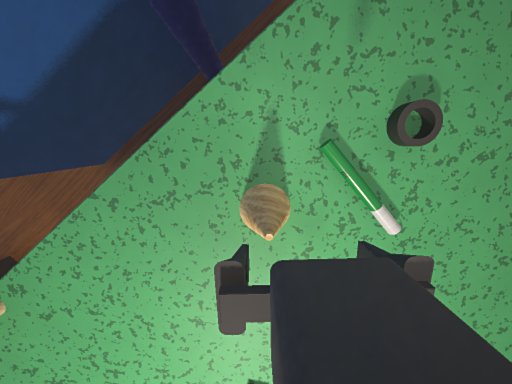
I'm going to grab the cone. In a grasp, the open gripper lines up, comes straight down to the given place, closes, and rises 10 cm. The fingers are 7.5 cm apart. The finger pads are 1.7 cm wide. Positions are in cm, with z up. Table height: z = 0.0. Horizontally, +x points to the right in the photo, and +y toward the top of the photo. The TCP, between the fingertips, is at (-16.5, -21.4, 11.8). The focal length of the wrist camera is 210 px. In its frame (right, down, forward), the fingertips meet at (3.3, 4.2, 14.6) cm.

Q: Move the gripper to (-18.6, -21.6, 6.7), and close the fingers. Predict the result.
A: It's held firmly, and lifts cleanly.

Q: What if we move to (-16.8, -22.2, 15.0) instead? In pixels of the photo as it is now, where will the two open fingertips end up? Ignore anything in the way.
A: (242, 297) and (378, 294)

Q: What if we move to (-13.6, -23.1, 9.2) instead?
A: (285, 256) and (375, 254)
